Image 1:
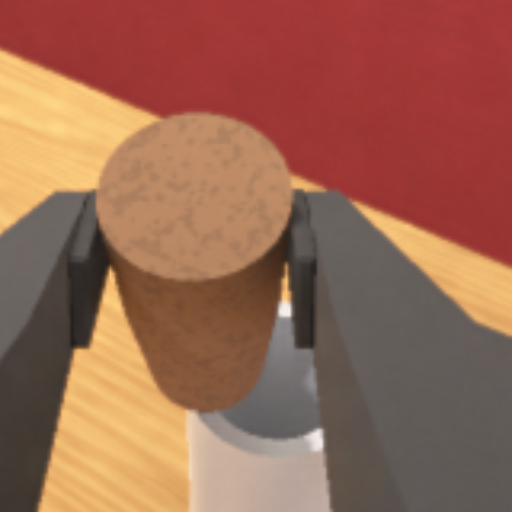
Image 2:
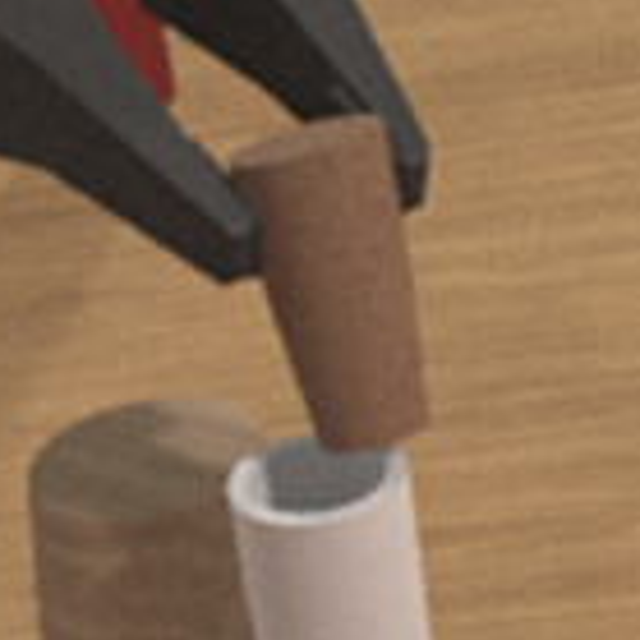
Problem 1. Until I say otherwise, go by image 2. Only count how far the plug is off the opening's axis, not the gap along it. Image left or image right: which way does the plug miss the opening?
Image right
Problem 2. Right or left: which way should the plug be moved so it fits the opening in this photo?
left
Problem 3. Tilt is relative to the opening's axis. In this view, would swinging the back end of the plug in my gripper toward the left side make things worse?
Yes
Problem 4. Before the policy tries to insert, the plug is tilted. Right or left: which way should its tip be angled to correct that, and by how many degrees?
Left, 5 degrees
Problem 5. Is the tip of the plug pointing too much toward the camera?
Yes
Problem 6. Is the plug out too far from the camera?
Yes
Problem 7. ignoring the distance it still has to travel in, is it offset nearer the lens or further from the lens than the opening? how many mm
further from the lens, 5 mm
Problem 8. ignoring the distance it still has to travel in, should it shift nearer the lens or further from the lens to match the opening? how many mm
nearer the lens, 5 mm
